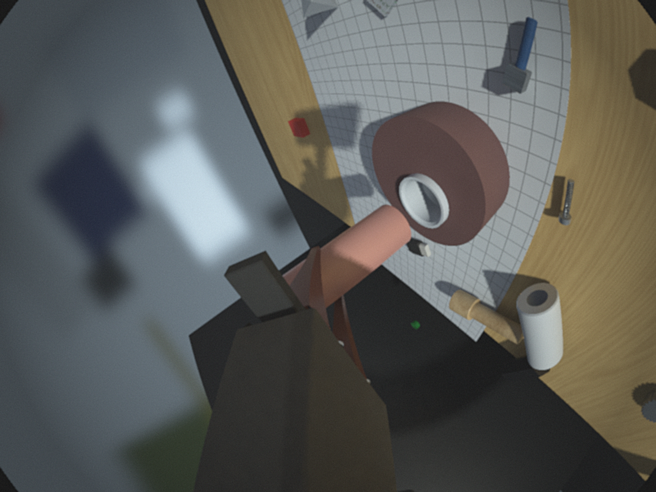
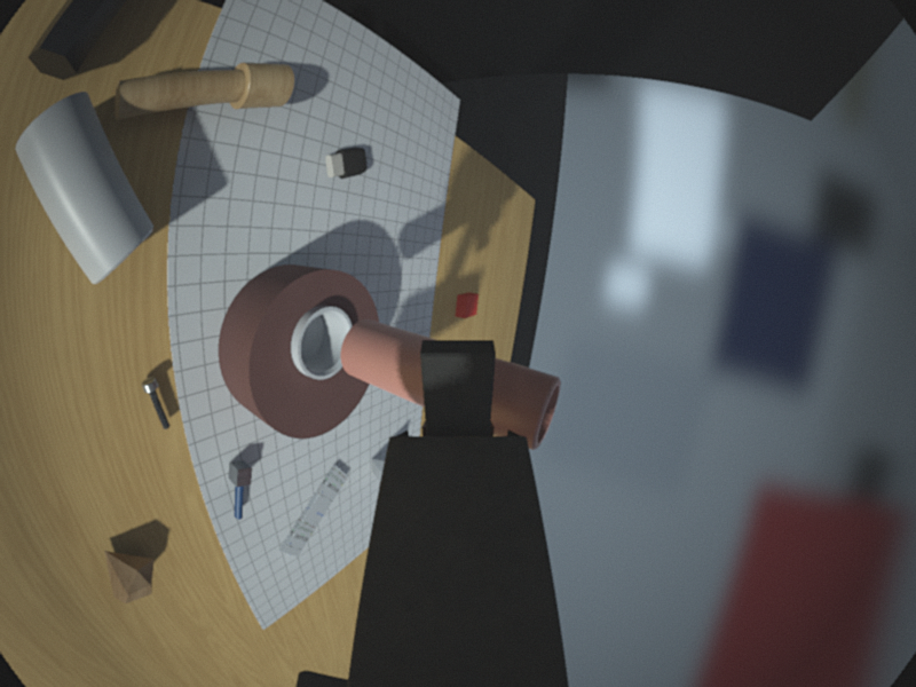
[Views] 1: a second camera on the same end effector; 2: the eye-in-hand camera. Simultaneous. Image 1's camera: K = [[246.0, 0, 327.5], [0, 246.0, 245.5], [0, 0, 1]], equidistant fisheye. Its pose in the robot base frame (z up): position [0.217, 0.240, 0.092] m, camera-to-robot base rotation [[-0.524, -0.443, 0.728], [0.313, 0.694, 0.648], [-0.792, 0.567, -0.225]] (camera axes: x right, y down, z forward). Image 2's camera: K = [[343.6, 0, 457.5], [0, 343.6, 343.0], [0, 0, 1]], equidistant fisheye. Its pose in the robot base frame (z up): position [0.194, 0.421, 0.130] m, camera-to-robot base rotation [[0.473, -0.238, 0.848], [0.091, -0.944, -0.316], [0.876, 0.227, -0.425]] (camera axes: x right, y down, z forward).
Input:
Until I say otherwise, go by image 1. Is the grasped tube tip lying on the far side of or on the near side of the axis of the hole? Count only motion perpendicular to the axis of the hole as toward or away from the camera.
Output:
Far side
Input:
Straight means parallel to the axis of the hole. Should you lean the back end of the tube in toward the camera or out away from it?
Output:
away
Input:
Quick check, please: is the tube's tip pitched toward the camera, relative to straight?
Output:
No
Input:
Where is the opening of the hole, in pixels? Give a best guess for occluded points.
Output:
(420, 203)
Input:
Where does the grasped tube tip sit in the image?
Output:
(394, 223)
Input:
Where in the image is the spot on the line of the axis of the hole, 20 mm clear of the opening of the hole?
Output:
(402, 217)
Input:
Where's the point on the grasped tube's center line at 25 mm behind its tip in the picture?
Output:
(369, 243)
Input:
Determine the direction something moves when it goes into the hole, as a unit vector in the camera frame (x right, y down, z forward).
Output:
[0.79, -0.57, 0.22]
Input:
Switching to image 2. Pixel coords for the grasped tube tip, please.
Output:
(362, 348)
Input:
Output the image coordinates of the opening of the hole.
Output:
(327, 343)
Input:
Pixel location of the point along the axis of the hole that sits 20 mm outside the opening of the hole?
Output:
(350, 351)
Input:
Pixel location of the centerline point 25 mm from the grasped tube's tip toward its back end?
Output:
(397, 361)
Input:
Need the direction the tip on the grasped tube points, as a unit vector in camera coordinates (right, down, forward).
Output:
[-0.86, -0.26, 0.44]
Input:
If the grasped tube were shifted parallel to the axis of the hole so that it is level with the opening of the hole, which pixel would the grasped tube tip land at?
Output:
(330, 337)
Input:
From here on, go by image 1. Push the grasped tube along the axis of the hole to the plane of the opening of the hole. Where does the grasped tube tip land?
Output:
(417, 205)
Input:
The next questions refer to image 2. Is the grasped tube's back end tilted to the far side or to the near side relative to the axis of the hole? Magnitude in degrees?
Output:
1° to the near side
